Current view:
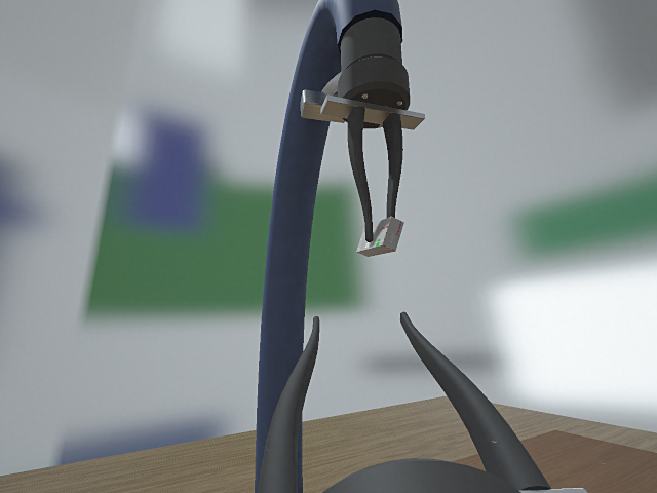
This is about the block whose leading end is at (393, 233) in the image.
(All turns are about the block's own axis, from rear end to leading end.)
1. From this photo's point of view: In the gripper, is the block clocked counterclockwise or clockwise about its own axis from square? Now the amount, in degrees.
20° clockwise
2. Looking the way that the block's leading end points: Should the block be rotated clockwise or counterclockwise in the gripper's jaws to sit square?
Clockwise
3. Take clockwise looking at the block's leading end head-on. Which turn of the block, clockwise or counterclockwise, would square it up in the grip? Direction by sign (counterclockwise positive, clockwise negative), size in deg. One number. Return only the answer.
+20
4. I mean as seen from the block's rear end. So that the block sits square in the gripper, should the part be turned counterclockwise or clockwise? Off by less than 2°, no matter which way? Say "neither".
Clockwise
